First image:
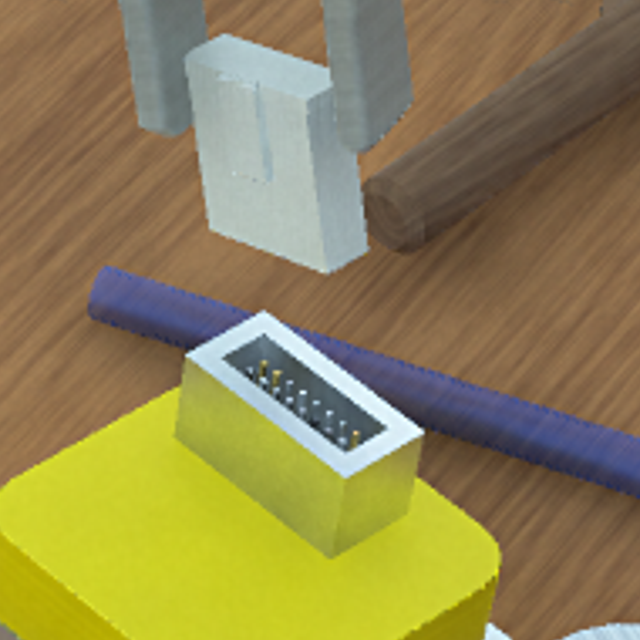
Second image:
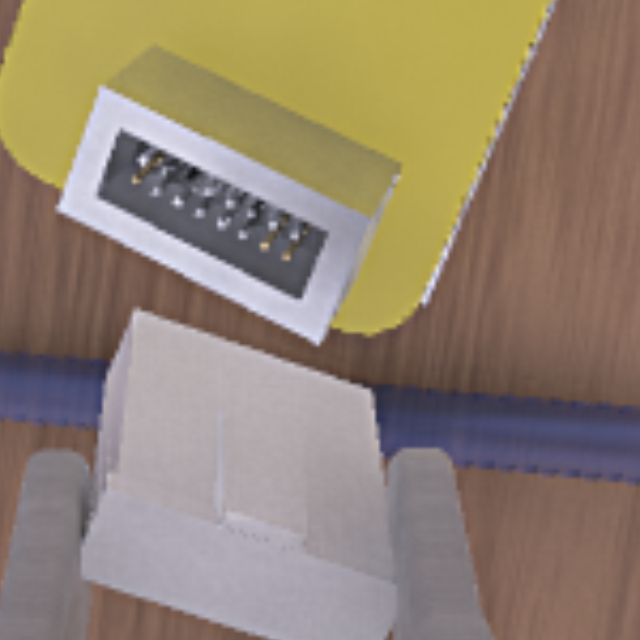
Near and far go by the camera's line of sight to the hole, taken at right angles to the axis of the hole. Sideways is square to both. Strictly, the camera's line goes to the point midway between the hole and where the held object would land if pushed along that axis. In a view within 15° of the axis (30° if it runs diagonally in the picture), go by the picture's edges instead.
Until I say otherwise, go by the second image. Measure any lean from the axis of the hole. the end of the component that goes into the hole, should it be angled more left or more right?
right
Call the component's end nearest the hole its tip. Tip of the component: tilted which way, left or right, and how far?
18.1° to the left
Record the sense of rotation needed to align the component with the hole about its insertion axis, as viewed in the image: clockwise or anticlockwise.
anticlockwise
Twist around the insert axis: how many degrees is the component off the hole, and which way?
2.0°, clockwise
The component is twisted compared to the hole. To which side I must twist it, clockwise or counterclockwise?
Counterclockwise
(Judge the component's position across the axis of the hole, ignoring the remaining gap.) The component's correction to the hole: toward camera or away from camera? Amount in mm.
Toward camera, 2.3 mm.
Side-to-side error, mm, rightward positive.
11.7 mm
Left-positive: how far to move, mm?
11.7 mm
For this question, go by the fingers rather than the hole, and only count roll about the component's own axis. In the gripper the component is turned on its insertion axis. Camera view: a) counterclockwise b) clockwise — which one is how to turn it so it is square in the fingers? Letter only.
a
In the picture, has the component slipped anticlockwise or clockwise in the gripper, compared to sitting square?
clockwise
